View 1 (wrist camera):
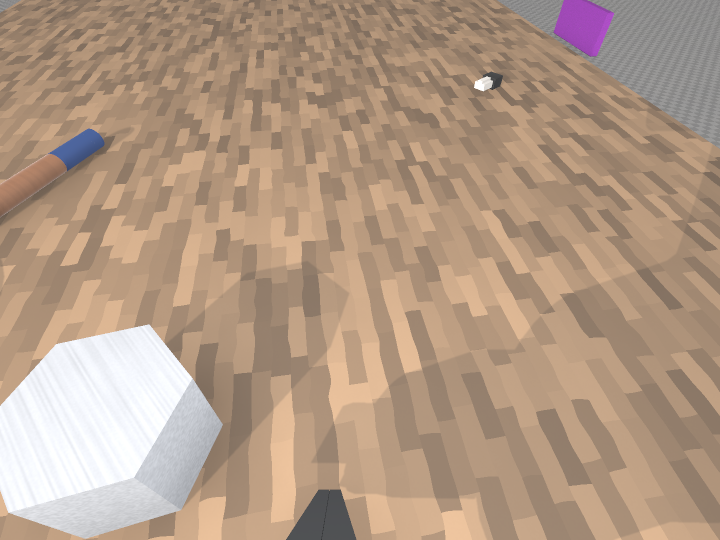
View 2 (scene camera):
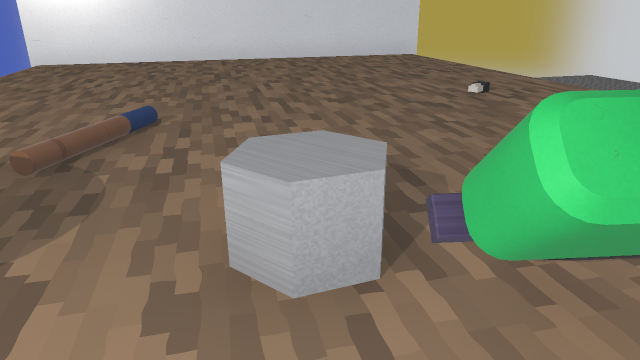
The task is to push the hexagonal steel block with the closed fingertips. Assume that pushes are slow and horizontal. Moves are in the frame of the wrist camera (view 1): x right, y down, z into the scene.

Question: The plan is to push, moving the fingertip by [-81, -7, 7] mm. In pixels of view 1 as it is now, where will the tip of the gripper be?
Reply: [121, 467]

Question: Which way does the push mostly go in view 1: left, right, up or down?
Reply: left

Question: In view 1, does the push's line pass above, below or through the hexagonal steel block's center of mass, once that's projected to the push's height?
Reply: Below it

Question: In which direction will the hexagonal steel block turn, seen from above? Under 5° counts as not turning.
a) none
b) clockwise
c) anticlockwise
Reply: b
